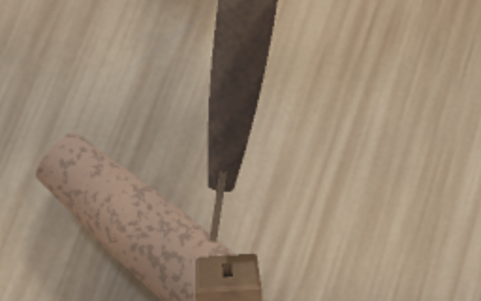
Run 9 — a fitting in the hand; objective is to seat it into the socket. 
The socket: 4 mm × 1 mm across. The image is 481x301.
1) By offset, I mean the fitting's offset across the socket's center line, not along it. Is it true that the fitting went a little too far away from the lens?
Yes
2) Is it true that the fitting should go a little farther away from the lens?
No
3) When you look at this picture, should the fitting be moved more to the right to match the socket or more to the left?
right
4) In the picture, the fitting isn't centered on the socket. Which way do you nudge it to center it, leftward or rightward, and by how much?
Rightward, 1.2 mm
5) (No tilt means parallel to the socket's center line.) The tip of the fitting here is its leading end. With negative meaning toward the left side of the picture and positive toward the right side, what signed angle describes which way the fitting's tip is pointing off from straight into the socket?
-11.5°
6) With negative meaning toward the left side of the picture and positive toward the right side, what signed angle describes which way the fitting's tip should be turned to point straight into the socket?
+11.5°
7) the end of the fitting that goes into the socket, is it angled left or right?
left
